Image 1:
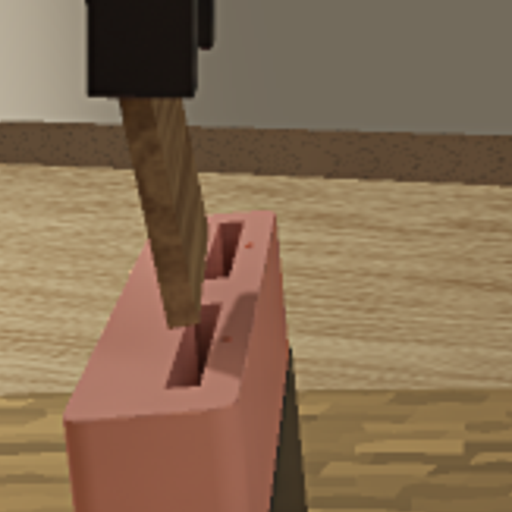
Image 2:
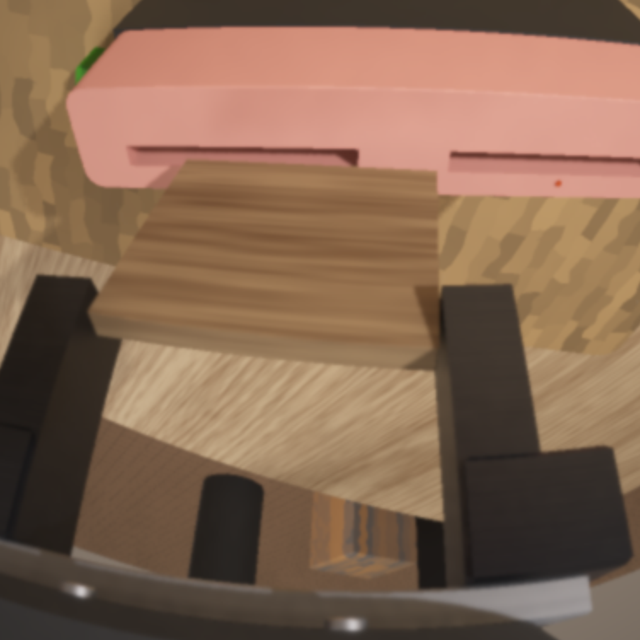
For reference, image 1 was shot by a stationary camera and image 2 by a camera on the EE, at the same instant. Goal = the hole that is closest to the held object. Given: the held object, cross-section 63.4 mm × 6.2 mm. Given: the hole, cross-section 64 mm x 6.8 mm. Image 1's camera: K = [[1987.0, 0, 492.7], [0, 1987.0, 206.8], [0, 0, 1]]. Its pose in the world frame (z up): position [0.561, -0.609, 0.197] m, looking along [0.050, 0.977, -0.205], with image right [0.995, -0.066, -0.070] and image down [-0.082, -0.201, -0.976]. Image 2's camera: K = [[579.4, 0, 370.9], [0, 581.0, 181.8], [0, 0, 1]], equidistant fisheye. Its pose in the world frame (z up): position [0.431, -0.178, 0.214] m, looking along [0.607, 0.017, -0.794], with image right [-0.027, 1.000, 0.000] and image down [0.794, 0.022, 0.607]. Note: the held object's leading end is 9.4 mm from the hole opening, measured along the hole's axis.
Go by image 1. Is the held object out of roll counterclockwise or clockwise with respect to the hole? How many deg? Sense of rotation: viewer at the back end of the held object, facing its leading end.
Counterclockwise, 2°

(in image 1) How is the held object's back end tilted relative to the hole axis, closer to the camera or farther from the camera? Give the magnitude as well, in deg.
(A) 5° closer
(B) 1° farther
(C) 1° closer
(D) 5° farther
A

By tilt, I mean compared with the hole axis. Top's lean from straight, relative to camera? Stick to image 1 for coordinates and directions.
5° toward the camera.

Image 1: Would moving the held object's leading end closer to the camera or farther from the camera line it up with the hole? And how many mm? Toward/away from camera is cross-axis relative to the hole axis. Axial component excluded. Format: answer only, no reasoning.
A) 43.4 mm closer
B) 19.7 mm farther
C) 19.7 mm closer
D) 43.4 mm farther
C

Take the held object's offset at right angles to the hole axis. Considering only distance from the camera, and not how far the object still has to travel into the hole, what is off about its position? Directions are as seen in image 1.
It is too far from the camera

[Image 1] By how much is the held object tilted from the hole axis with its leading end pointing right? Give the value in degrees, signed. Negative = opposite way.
6

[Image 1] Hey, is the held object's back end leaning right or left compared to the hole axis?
Left

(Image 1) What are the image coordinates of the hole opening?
(195, 342)

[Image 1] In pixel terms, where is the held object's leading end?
(190, 276)

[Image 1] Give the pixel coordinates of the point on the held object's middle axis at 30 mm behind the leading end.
(162, 143)

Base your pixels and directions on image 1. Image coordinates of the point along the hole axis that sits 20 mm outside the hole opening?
(185, 248)

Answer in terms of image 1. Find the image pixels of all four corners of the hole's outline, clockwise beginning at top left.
(191, 305), (222, 302), (200, 386), (164, 389)

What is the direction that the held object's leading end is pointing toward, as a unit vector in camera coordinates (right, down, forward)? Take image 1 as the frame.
[0.15, 0.94, 0.30]

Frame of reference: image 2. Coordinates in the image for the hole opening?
(238, 157)

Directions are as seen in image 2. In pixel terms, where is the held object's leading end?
(308, 174)

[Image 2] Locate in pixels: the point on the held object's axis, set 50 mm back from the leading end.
(259, 319)

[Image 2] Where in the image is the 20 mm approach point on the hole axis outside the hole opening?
(223, 205)

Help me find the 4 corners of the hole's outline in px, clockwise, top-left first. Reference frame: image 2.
(125, 145), (358, 148), (358, 170), (130, 165)

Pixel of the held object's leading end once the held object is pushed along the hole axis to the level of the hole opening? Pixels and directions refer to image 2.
(311, 153)

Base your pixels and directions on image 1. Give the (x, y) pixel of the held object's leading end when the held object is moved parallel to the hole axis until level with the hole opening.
(194, 319)
